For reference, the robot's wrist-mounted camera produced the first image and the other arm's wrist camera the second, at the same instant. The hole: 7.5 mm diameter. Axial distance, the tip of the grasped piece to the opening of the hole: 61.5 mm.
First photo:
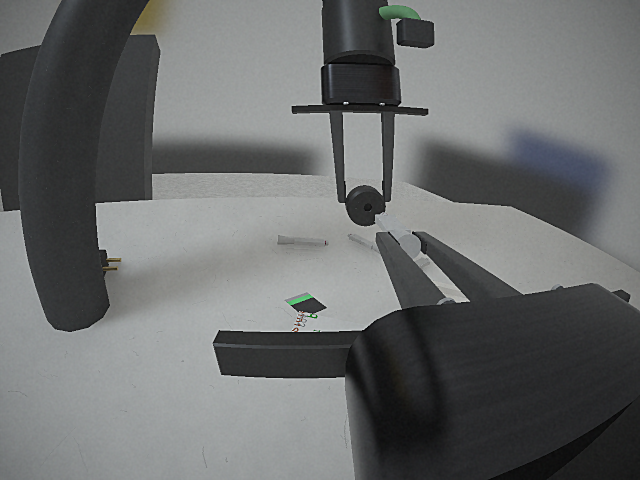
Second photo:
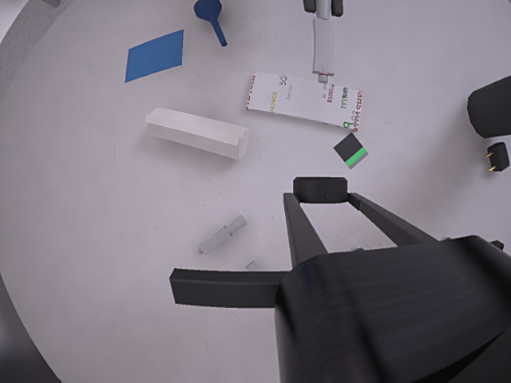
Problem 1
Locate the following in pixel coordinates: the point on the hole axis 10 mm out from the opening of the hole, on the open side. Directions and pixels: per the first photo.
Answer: (370, 211)
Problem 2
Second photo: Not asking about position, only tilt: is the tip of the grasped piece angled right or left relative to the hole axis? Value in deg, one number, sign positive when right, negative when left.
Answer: -6
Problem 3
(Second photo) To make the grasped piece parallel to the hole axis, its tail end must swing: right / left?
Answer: Left
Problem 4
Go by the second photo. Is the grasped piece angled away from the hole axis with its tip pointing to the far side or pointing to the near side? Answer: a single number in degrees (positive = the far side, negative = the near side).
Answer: 6
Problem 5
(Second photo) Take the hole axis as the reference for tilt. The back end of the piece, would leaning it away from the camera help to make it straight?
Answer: Yes
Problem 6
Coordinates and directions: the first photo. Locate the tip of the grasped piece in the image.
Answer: (383, 216)
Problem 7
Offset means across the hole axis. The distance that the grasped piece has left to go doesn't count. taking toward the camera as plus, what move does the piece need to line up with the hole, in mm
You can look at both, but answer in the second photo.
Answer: -11.9 mm
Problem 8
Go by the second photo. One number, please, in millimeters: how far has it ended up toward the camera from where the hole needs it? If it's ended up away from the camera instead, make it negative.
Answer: +11.9 mm
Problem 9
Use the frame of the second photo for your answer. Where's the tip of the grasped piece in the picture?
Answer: (323, 82)
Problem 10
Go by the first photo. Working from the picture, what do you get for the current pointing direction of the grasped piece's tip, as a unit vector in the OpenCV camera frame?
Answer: [0.04, -0.29, 0.96]
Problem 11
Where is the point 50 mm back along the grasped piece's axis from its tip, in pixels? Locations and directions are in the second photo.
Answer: (323, 18)
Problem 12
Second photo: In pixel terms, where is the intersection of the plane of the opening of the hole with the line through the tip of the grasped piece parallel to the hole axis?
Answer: (327, 177)
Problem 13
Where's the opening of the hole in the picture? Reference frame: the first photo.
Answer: (368, 207)
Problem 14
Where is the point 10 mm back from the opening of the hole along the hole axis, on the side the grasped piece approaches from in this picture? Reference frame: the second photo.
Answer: (319, 161)
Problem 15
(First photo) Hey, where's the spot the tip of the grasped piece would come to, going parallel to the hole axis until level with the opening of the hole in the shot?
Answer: (366, 194)
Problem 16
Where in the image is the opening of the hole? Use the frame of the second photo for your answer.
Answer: (319, 176)
